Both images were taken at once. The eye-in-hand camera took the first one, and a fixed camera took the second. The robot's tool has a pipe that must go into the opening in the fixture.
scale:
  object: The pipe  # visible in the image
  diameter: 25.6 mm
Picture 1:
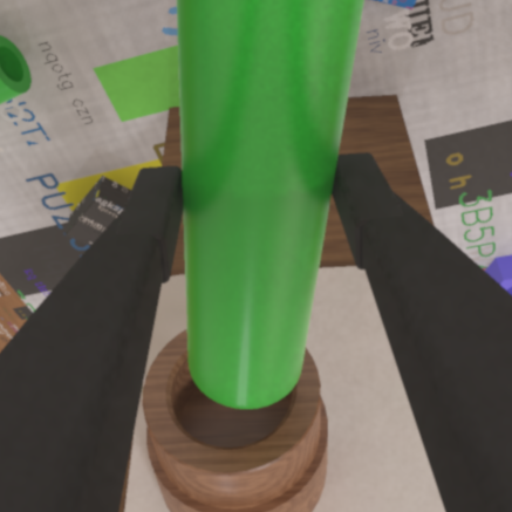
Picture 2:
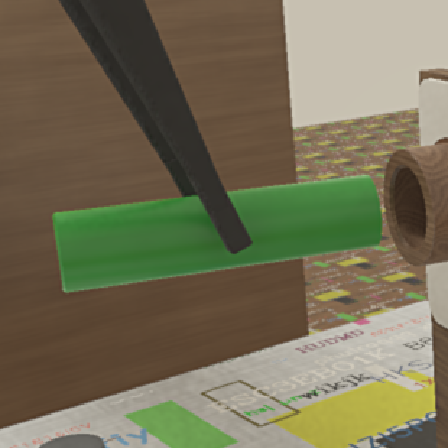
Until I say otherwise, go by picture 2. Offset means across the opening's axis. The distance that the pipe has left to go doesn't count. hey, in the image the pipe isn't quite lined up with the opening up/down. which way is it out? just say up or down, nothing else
up

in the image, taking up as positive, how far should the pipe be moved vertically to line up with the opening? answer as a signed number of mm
-1.1 mm

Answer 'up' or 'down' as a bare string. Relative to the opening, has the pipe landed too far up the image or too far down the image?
up

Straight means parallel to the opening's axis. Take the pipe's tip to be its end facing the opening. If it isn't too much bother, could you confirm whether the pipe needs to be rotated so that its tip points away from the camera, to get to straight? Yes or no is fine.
Yes

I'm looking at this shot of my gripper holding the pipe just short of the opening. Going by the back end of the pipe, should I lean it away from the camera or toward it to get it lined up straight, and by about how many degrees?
Toward the camera, 5.9°

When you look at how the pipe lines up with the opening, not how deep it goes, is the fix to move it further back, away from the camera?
No
